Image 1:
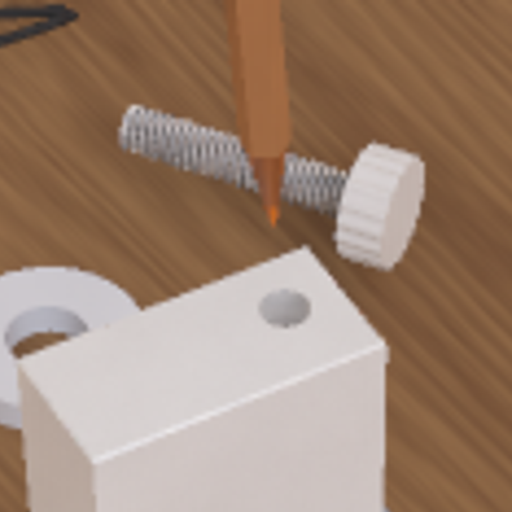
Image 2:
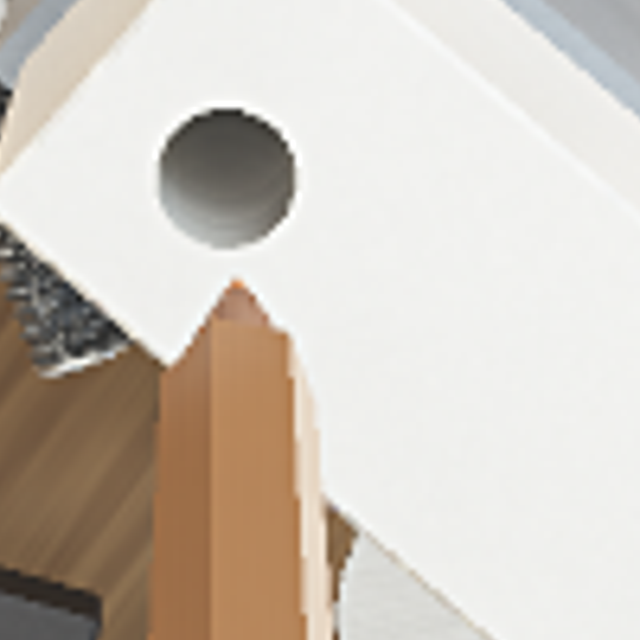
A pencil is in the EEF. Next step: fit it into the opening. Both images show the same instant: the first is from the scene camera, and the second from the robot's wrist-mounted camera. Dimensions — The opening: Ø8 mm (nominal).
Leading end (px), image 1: [273, 223]
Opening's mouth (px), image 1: [285, 308]
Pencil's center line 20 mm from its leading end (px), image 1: [263, 117]
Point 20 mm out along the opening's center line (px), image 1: [284, 208]
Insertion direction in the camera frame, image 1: [-0.06, 0.57, 0.82]
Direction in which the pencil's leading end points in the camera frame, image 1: [0.01, 0.57, 0.82]
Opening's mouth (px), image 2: [226, 178]
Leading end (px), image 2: [237, 284]
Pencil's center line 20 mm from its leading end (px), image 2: [239, 424]
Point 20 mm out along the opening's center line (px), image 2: [221, 270]
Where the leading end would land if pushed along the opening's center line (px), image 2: [239, 203]
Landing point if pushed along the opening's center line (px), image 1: [274, 309]
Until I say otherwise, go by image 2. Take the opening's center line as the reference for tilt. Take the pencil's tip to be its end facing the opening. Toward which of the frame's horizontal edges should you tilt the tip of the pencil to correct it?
Toward the bottom edge
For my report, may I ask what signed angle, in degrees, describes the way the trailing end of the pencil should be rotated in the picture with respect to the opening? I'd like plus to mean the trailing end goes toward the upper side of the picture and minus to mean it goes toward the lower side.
+3.7°
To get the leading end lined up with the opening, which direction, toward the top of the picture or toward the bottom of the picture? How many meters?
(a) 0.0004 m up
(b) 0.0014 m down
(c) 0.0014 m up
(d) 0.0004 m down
c
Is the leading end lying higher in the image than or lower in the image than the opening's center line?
Lower
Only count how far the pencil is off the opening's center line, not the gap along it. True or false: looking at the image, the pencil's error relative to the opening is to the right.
True
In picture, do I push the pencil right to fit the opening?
No
